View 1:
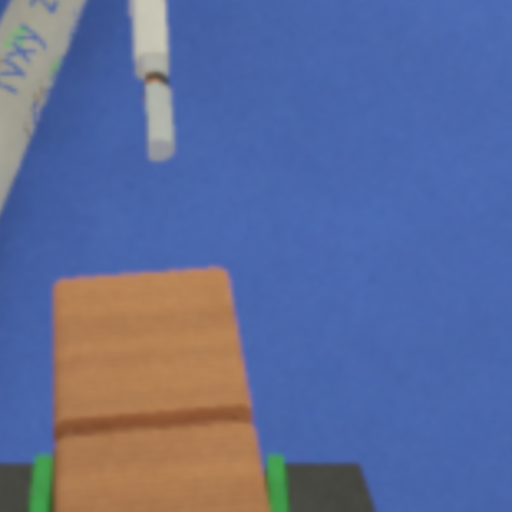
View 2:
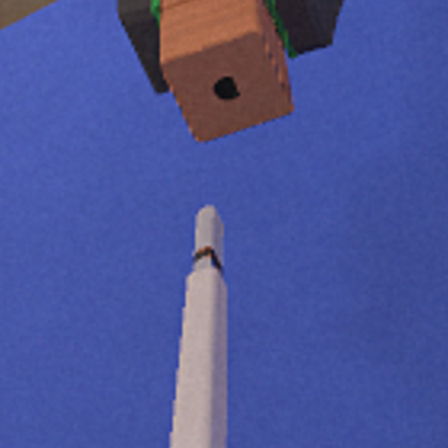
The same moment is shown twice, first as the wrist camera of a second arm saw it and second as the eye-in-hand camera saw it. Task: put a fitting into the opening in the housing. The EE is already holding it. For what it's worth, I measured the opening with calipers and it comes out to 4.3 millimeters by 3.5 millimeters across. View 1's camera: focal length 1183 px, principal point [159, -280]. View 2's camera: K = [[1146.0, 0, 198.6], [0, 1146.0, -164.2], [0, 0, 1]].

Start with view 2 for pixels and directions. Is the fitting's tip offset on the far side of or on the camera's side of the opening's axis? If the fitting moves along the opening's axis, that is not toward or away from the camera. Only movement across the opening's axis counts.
Far side

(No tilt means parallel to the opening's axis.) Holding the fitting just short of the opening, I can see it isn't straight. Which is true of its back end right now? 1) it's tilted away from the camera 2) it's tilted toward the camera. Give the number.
2

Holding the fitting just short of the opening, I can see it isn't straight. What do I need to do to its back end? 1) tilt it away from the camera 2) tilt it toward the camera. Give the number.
1

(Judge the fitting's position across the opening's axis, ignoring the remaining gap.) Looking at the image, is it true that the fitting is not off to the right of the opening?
Yes

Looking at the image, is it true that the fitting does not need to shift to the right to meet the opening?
No
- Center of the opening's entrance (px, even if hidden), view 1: [140, 333]
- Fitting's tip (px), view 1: [158, 149]
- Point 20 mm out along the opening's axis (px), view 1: [127, 176]
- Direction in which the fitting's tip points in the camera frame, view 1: [0.06, 0.48, -0.88]
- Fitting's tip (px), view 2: [211, 217]
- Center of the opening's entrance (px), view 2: [227, 88]
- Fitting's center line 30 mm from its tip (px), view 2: [201, 394]
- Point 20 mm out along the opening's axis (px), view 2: [234, 176]
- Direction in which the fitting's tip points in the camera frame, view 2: [0.04, -0.29, 0.95]
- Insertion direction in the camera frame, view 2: [-0.02, -0.38, 0.93]
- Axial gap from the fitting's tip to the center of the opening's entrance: 25.0 mm
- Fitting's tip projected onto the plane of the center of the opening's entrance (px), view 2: [206, 103]
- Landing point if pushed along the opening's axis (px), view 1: [181, 339]

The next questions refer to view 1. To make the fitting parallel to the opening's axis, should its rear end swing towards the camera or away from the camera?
Away

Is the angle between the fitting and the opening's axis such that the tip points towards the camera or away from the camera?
Away
